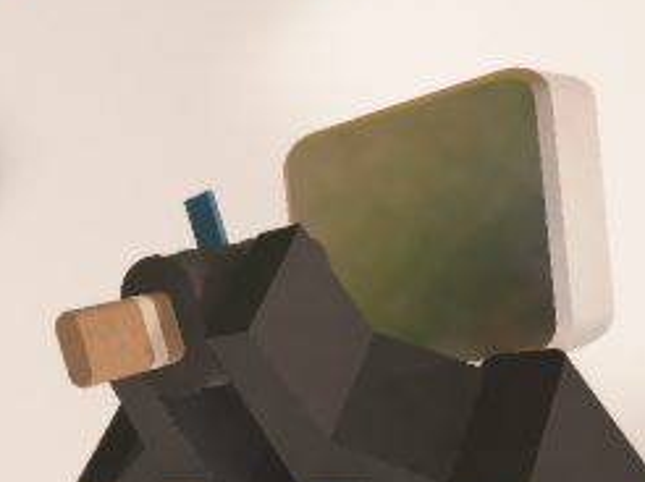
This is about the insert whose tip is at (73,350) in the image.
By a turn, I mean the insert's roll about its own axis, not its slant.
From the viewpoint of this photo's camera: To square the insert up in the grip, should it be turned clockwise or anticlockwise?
clockwise

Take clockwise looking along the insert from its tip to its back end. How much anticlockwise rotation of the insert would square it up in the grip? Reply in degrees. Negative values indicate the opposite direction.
-9

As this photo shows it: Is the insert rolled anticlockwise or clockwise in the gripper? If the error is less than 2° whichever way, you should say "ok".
anticlockwise
